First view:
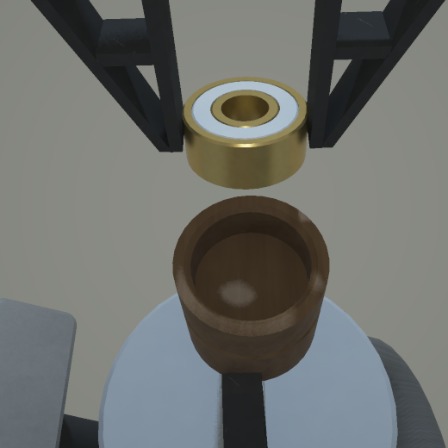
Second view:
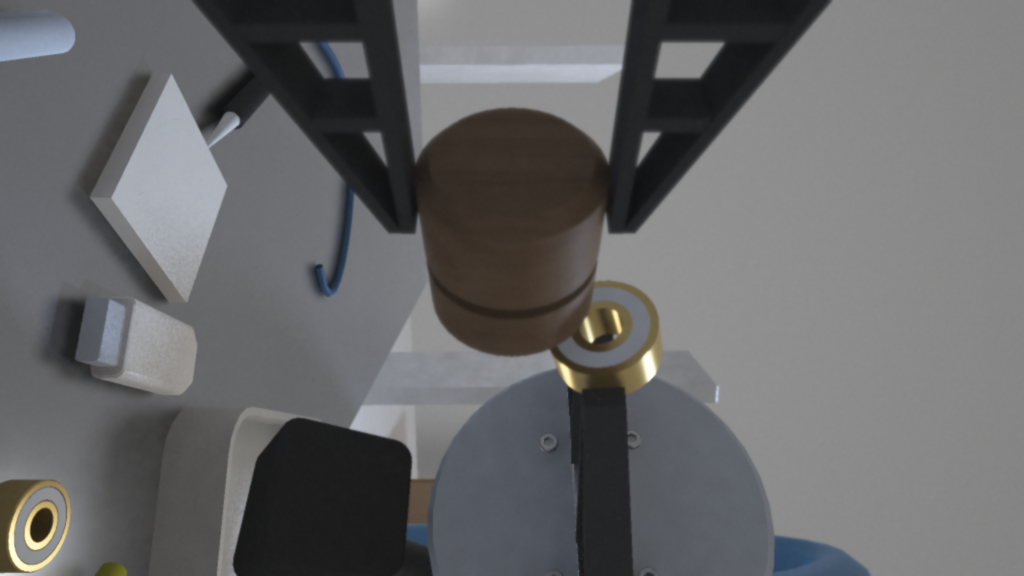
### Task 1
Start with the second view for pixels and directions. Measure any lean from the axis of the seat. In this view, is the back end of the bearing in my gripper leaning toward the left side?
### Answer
No
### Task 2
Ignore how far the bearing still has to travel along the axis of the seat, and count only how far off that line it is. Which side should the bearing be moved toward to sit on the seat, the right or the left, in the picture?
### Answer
left
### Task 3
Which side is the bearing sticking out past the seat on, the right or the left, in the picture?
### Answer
right
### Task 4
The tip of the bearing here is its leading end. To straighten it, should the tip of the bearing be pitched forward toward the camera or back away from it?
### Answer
The tip should be pitched back away from the camera.
